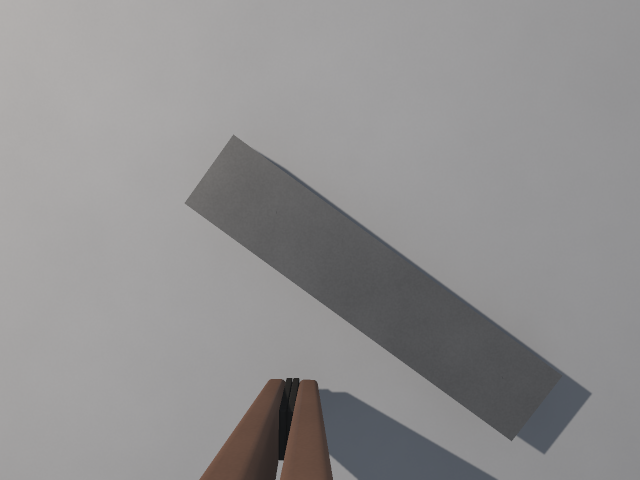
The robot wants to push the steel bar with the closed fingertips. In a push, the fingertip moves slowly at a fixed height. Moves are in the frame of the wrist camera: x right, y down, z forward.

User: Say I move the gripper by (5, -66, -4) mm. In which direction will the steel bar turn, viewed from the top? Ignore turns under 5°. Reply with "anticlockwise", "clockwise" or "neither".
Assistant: clockwise

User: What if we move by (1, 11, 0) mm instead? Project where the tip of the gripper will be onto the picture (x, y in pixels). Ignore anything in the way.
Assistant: (296, 431)

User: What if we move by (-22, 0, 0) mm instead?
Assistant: (229, 399)
